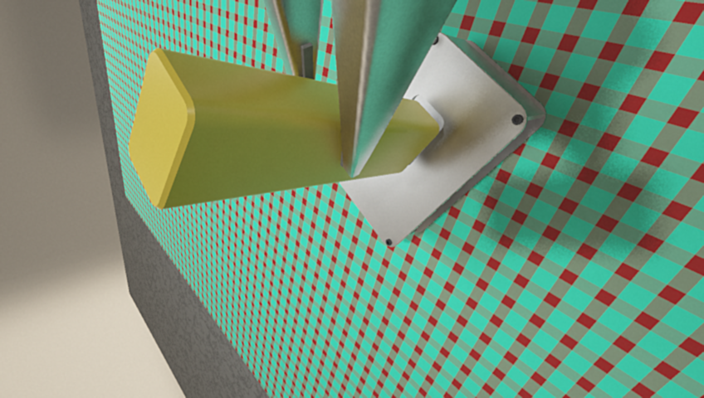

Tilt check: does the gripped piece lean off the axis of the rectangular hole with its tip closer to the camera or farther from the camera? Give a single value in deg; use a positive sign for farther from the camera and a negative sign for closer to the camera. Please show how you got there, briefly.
If it were straight, the gripped piece would be seen about 34° from end-on
It's seen about 29° from end-on
Its tail end leans 34 - 29 = 5° closer to the camera, so its tip points farther from the camera
Final answer: 5
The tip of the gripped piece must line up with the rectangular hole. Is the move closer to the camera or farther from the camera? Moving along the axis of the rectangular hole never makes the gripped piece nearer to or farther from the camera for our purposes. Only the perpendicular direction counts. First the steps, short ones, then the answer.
Tip at (406, 137), rectangular hole at (412, 131)
Gap along the axis ≈ 11.3 mm
Pushed straight in, it lands at (416, 136)
Its miss has a component of 3.8 px closer to the camera
Scale that way ≈ 1.36 px/mm
Offset = 3.8 / 1.36 = 2.8 mm
Final answer: Farther
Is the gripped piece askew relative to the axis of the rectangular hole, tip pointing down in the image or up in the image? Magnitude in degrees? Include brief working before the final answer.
Tip at (406, 137)
50 mm back along its center line: (355, 137)
If it were straight, that would be at (349, 147)
The difference has a component of 9.1 px up in the image
At about 2.06 px/mm, that's 9.1 / 2.06 = 4.4 mm
Its tail end leans asin(4.4 / 50) = 5° that way, so its tip points down in the image
Final answer: Down, 5°
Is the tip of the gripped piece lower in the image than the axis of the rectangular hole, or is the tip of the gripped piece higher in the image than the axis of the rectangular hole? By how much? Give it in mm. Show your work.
Tip at (406, 137), rectangular hole at (412, 131)
Gap along the axis ≈ 11.3 mm
Pushed straight in, it lands at (416, 136)
Its miss has a component of 5.1 px down in the image
Scale that way ≈ 1.6 px/mm
Offset = 5.1 / 1.6 = 3.2 mm
Final answer: Lower, 3.2 mm
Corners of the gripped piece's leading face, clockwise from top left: (414, 99), (441, 128), (398, 173), (376, 145)
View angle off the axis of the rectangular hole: 33°
